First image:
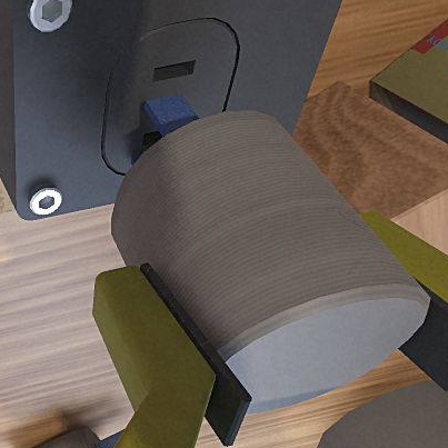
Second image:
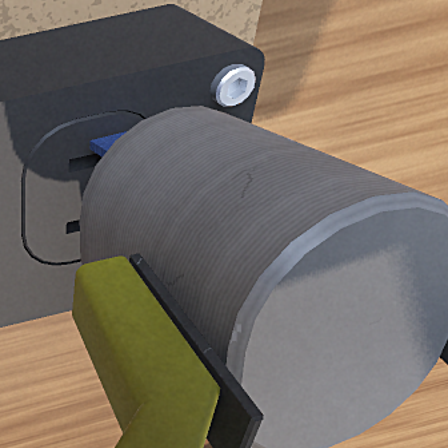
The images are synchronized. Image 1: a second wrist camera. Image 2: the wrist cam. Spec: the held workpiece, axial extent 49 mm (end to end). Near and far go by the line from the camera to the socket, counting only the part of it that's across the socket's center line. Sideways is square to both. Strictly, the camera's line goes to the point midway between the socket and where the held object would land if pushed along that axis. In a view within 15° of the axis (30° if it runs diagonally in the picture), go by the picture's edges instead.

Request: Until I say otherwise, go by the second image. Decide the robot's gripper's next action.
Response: Swing the held workpiece's tail end 7° to the left and 5° away from the viewer, pivoting on its tip. Shift the held workpiece 4.2 mm to the left and 1.5 mm away from the viewer. Then guide it straight in.
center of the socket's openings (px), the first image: x=167, y=105
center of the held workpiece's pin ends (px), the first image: x=154, y=129
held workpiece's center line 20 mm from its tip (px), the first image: x=202, y=206
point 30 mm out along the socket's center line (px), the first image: x=270, y=201
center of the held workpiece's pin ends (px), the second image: x=107, y=175
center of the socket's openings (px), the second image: x=88, y=193
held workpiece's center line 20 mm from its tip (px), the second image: x=180, y=225
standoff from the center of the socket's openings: 1.3 mm
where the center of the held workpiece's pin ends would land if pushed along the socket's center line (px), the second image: x=103, y=172
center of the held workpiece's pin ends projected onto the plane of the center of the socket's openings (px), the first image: x=150, y=125
